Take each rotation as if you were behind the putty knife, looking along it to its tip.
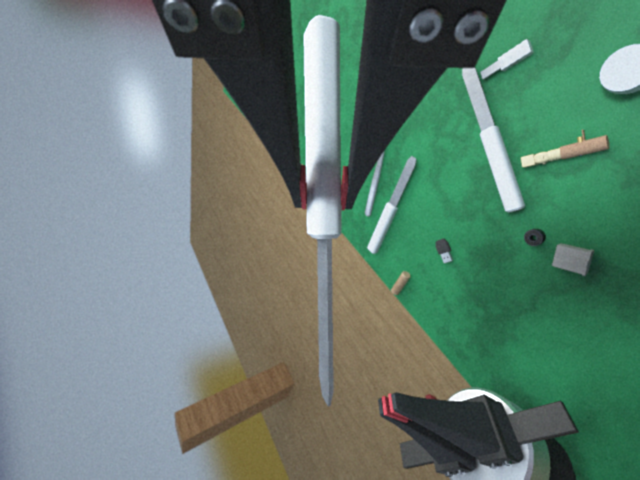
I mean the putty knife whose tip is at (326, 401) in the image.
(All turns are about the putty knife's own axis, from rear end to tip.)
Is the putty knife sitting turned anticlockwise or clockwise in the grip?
Anticlockwise

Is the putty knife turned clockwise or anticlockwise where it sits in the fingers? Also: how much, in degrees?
Anticlockwise, 18 degrees
